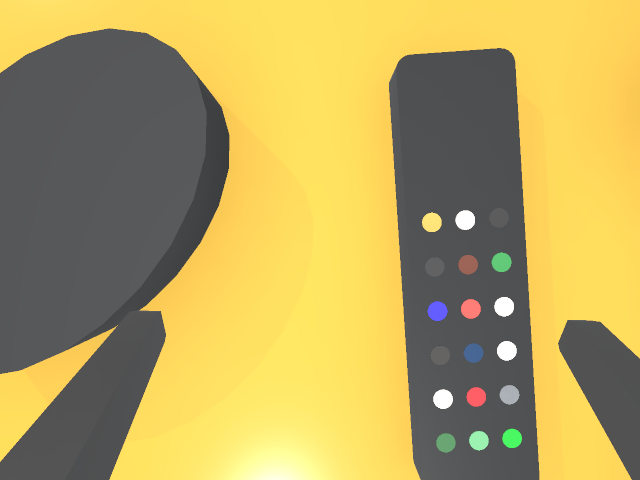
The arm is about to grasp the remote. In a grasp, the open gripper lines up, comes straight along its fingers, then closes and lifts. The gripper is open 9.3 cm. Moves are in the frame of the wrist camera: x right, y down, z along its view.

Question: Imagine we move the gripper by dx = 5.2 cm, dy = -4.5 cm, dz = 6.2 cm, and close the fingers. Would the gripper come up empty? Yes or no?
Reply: No

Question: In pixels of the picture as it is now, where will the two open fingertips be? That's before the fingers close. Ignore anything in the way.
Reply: (362, 170) and (611, 175)

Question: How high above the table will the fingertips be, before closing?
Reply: 1.0 cm

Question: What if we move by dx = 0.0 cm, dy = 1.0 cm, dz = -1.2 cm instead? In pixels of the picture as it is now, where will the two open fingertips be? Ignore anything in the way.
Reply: (142, 382) and (596, 392)

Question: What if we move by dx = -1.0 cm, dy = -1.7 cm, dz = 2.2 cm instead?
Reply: (156, 247) and (484, 254)

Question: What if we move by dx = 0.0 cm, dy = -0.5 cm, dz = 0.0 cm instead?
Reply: (163, 301) and (562, 310)

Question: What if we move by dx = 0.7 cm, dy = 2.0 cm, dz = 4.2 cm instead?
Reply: (228, 358) and (511, 364)
